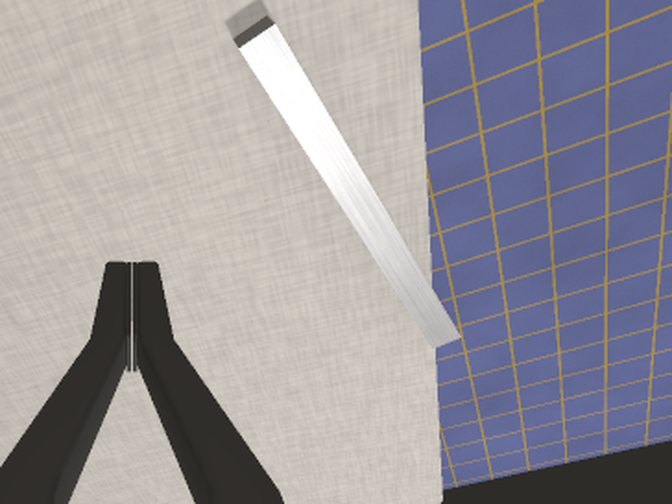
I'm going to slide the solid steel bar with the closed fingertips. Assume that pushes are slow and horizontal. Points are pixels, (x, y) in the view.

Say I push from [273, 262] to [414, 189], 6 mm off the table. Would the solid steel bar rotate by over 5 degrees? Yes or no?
Yes
